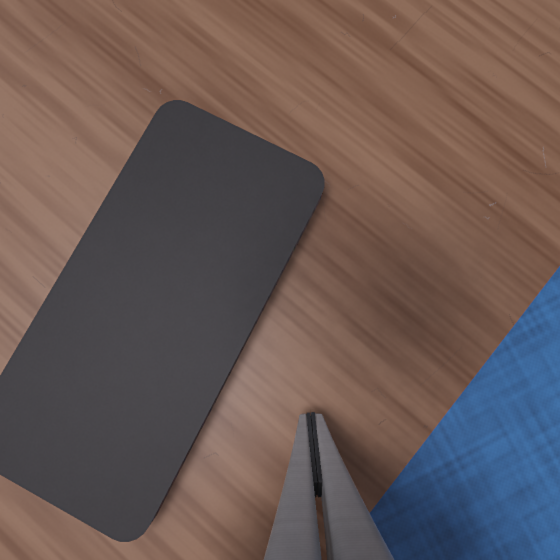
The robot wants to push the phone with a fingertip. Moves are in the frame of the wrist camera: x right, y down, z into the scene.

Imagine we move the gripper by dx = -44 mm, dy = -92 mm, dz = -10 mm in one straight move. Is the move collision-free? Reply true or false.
true

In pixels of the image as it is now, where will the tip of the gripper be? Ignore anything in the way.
(175, 142)

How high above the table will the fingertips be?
26 mm
